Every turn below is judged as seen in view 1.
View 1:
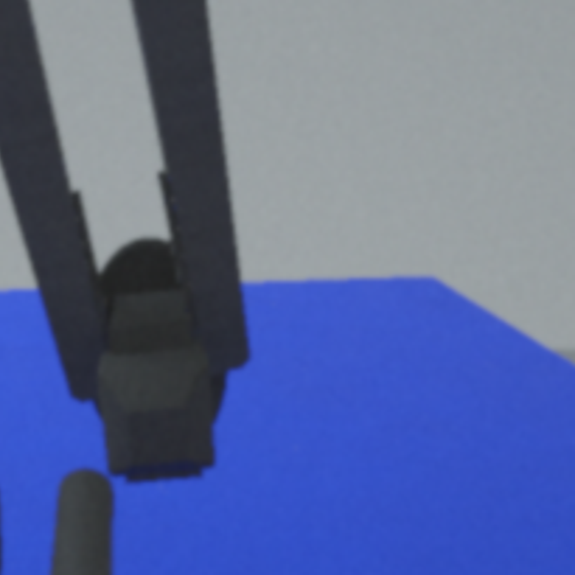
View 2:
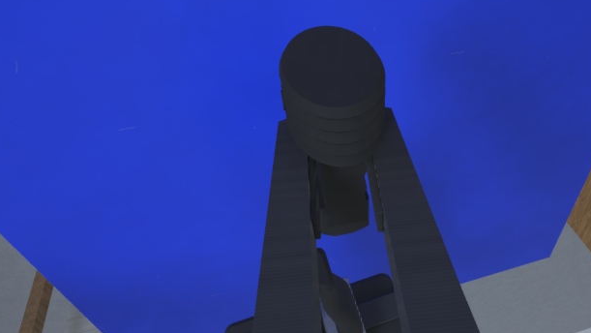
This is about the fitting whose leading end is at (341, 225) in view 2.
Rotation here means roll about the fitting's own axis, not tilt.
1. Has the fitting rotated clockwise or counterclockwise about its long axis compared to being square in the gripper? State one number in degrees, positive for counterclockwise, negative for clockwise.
-7
